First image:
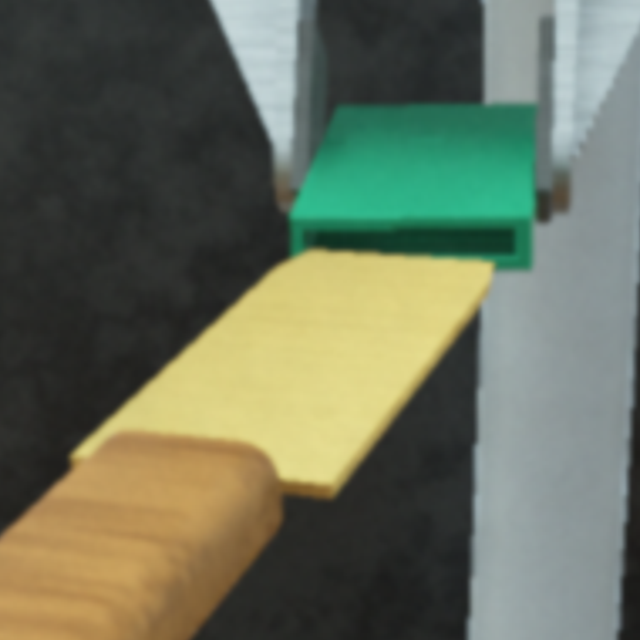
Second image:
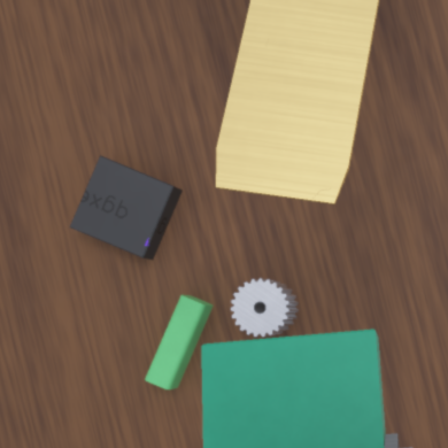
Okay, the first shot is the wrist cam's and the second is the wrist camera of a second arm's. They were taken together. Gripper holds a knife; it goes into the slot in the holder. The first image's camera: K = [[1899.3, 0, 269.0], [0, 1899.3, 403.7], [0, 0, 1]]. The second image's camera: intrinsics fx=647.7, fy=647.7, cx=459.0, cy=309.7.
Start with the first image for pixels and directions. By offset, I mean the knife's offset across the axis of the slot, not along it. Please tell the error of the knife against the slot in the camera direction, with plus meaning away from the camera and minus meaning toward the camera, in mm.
-6.9 mm
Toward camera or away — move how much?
6.9 mm away from the camera.
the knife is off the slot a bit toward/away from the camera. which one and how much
toward, 6.9 mm
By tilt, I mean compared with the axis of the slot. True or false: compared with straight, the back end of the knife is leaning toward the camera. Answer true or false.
false
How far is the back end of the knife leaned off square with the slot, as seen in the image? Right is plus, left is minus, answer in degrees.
-12°
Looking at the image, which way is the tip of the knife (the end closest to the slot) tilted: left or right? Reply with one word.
right
